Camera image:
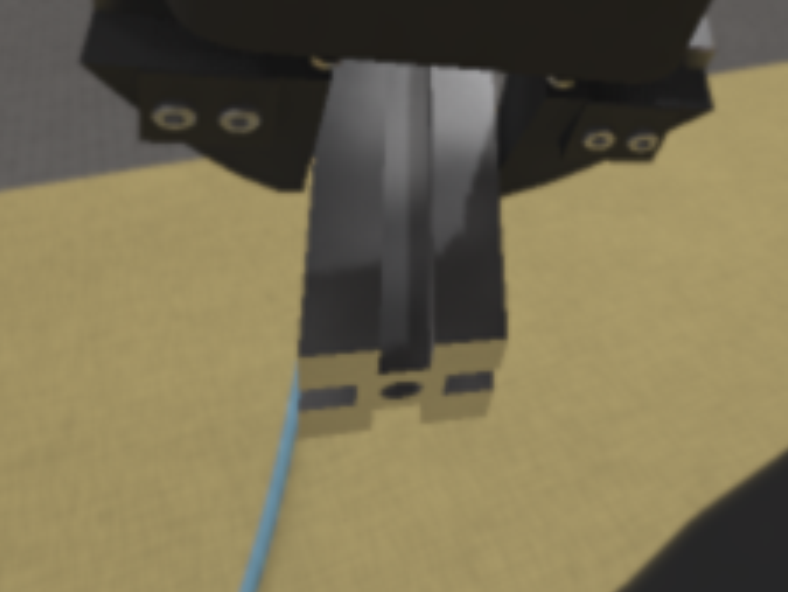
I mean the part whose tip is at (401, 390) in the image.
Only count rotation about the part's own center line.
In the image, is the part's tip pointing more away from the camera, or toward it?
Toward
